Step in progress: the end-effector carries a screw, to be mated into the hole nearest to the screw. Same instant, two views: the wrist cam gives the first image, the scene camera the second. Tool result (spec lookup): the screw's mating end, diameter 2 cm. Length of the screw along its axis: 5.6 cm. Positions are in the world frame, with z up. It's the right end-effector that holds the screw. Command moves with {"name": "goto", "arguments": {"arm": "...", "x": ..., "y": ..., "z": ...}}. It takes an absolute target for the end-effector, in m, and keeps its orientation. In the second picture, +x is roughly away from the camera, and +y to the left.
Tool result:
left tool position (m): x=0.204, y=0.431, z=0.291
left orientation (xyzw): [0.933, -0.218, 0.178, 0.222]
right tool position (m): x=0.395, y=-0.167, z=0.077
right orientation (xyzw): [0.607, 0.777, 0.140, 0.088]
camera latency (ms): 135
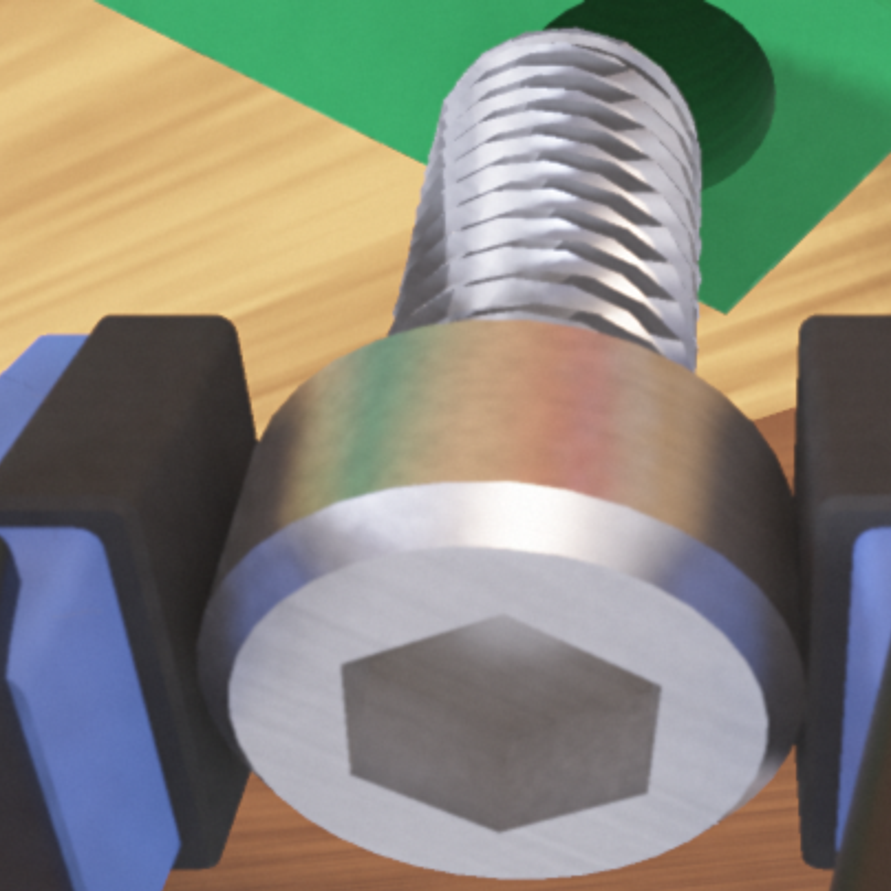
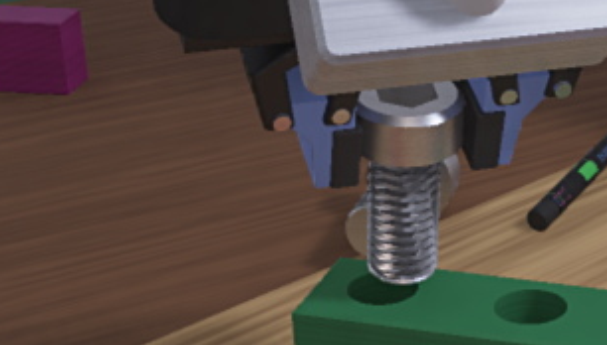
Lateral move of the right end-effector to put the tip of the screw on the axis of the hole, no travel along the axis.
{"name": "goto", "arguments": {"arm": "right", "x": 0.395, "y": -0.161, "z": 0.077}}
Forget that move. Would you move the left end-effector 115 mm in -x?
{"name": "goto", "arguments": {"arm": "left", "x": 0.089, "y": 0.431, "z": 0.291}}
